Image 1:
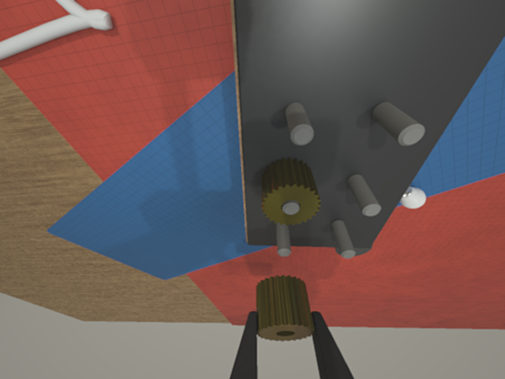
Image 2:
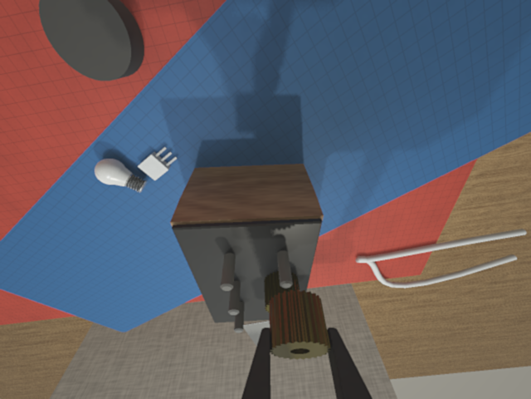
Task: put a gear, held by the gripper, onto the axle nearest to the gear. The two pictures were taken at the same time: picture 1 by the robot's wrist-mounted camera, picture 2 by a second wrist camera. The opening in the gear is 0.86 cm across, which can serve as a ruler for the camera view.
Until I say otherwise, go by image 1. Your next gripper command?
Tilt the gear's rear end 2 deg to the left, pivoting on its leading end. Move the gear 3 mm to the right and 9 mm nearer to the camera. Then guide it straight on.

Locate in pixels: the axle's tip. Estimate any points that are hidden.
(284, 254)

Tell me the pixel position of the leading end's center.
(280, 286)

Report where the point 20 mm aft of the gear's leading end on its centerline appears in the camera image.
(285, 330)

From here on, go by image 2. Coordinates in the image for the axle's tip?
(286, 285)

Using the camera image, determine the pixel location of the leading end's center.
(295, 302)

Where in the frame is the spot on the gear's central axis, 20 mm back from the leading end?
(299, 348)

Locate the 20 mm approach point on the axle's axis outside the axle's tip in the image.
(291, 322)

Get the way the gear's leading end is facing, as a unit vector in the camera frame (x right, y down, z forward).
[0.00, -0.65, 0.76]

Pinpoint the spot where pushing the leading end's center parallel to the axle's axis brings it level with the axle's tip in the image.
(291, 277)

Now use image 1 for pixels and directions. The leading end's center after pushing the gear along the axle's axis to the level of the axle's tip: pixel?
(279, 262)
